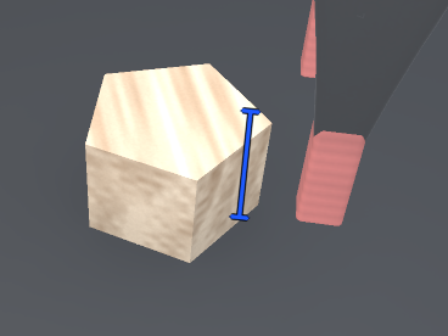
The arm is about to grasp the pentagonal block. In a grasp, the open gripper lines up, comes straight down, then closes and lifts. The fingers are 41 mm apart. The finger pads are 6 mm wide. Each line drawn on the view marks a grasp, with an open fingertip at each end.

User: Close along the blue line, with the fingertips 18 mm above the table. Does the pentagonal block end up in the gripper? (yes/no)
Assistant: no
